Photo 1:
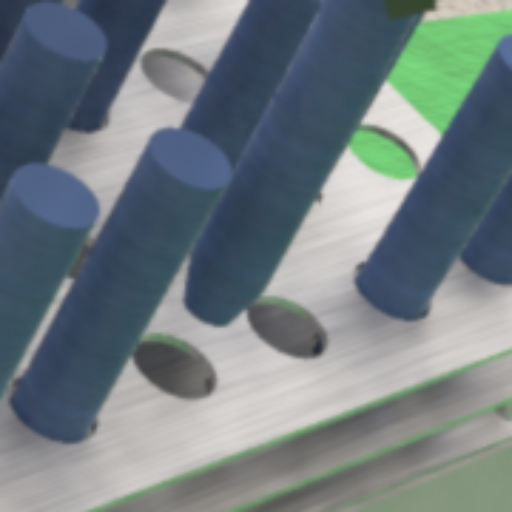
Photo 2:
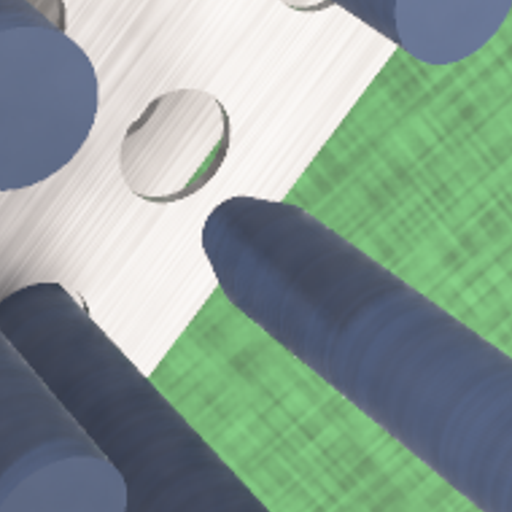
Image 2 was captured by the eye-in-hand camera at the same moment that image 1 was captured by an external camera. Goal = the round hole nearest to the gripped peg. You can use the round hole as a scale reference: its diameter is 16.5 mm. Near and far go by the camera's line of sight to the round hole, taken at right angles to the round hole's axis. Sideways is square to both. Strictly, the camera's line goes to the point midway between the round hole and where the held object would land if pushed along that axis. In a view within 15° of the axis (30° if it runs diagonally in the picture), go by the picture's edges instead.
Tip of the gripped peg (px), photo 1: (207, 309)
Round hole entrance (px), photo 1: (174, 366)
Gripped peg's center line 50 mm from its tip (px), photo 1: (332, 78)
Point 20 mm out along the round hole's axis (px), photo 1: (221, 284)
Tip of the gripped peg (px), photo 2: (234, 230)
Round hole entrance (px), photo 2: (176, 146)
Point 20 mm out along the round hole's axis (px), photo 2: (255, 216)
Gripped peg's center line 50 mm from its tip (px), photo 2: (476, 417)
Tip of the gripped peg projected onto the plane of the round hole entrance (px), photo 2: (169, 172)
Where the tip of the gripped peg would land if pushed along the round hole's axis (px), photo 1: (168, 377)

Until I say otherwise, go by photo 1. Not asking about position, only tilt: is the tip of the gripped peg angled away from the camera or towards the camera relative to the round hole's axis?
Towards

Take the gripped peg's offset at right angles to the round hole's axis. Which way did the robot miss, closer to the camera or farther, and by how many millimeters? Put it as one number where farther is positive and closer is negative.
-4 mm

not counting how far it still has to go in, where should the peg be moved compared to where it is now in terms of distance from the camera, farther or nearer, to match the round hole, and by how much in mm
farther, 4 mm
